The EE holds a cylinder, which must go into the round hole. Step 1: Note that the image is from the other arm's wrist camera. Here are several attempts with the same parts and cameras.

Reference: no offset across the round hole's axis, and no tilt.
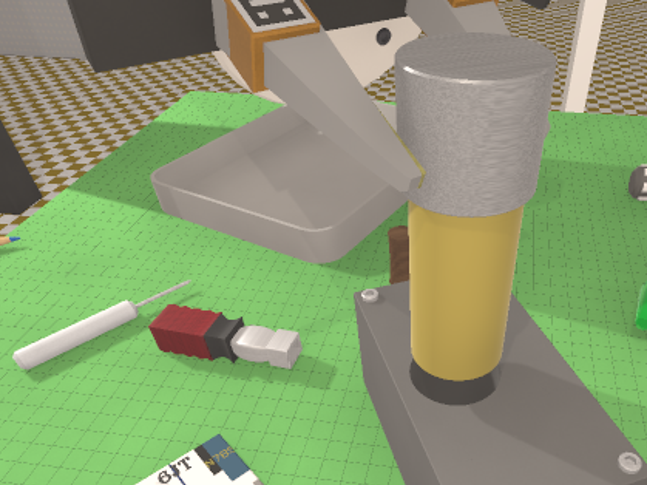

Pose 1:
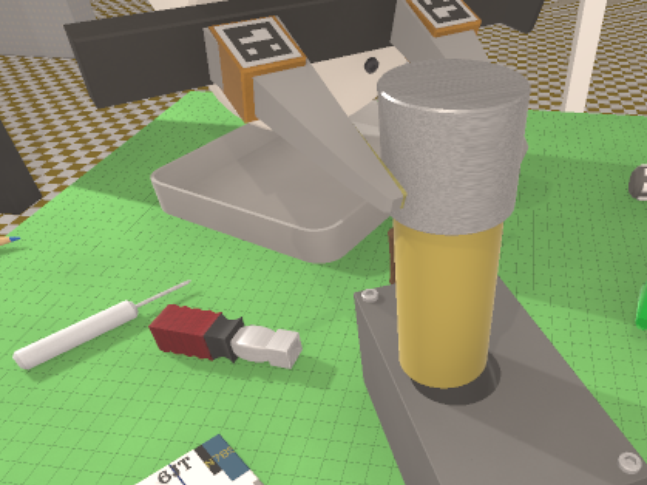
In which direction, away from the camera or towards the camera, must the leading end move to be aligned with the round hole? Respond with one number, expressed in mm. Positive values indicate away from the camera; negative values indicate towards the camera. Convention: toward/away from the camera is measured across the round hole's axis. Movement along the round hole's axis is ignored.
-2.2

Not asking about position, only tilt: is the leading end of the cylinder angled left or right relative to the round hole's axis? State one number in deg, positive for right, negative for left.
0

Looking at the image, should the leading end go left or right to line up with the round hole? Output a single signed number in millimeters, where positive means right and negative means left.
+4.4

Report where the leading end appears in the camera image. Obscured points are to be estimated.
[442, 355]

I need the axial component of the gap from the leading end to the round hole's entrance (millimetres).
4.8 mm

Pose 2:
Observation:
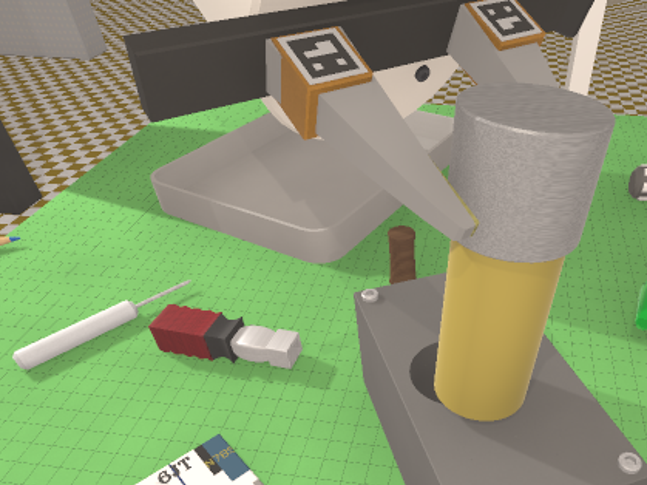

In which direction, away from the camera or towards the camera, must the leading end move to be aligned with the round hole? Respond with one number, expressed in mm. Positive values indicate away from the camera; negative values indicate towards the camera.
+9.2

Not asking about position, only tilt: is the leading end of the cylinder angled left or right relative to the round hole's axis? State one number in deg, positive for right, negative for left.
-3

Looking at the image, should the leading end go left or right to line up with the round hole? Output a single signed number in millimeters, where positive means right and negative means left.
-8.7

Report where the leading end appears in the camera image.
[479, 386]

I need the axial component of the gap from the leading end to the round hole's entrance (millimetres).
3.1 mm

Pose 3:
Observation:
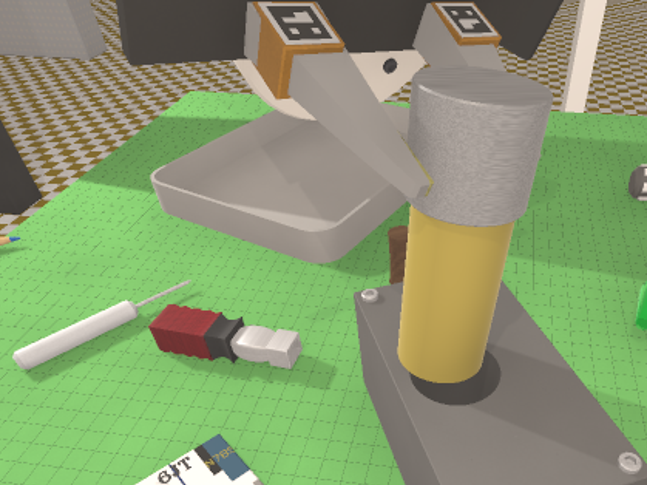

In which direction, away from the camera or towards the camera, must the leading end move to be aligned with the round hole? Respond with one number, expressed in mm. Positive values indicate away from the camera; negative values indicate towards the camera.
-6.1

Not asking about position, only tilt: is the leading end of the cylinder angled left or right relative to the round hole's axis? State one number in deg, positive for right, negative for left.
-5

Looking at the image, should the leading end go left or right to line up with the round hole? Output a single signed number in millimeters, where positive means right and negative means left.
+5.4

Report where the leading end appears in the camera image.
[440, 353]

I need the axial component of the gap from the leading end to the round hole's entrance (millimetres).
1.9 mm

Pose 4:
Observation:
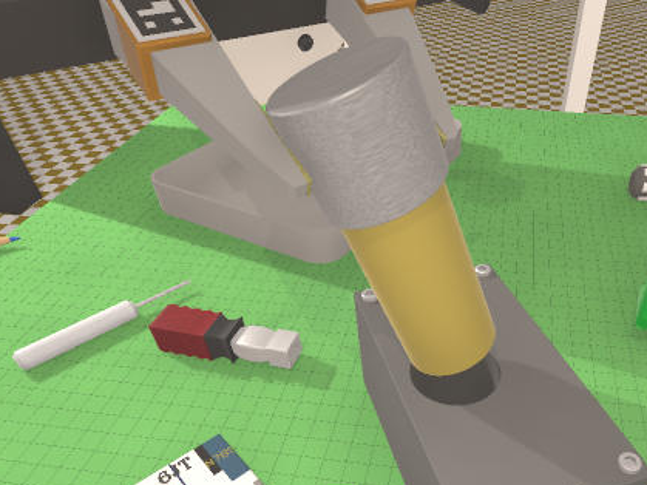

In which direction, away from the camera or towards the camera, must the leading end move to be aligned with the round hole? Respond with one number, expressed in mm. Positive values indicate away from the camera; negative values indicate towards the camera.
-1.9

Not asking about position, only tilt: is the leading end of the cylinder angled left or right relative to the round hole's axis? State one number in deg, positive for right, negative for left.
+19

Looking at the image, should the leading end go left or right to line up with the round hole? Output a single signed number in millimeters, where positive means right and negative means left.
+1.9

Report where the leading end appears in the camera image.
[451, 341]

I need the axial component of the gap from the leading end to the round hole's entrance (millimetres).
12.0 mm

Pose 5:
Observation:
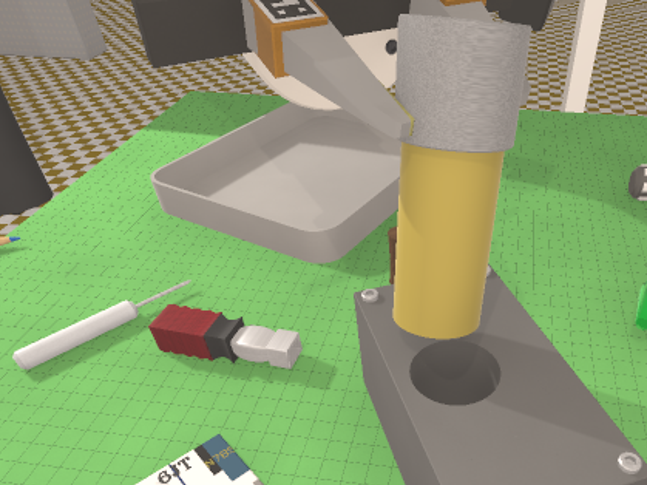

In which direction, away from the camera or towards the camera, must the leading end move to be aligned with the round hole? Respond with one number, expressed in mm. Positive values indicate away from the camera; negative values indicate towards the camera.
-13.3

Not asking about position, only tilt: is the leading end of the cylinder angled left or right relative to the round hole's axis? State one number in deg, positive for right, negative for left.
-3

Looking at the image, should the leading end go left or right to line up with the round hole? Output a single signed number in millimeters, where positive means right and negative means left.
+7.3

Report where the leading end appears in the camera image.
[436, 317]

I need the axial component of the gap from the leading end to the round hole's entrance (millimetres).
12.4 mm

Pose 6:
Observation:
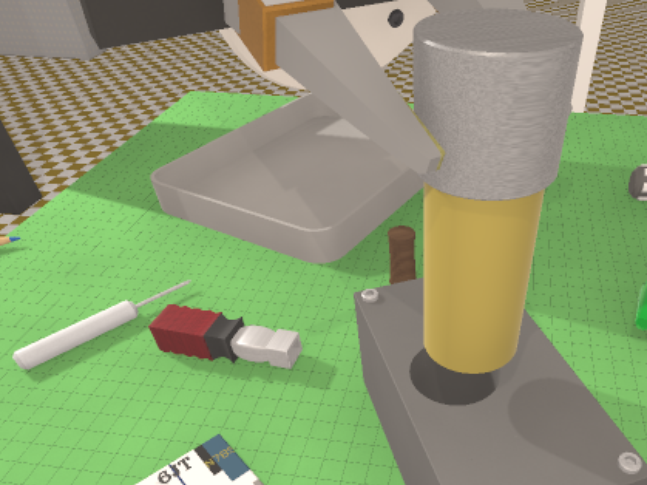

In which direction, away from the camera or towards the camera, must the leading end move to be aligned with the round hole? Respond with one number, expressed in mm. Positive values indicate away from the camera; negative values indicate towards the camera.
+1.6

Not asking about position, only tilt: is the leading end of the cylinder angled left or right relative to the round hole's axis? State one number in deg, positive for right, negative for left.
0

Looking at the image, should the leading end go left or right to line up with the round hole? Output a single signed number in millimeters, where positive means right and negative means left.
-4.3

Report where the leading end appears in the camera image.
[470, 339]

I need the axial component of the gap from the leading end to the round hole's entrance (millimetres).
16.3 mm

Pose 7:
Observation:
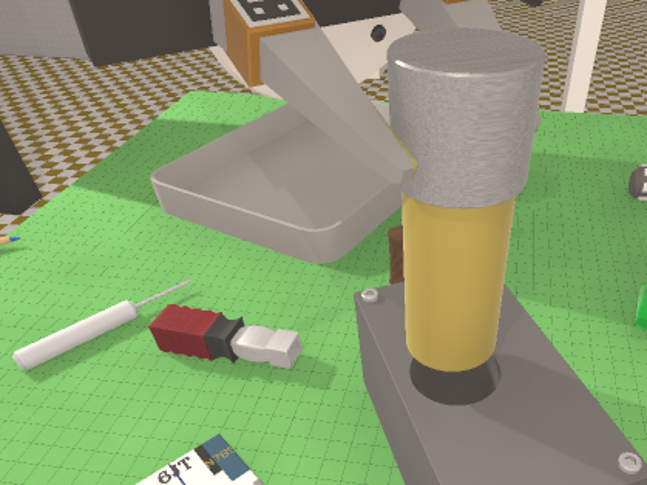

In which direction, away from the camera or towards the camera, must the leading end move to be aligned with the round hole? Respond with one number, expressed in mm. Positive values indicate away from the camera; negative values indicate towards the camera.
-3.8

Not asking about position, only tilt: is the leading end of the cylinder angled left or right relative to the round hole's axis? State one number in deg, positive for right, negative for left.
0

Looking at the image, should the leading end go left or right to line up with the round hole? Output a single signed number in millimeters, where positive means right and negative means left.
+2.1

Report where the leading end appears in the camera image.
[450, 339]

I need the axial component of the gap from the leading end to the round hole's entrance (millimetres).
11.0 mm
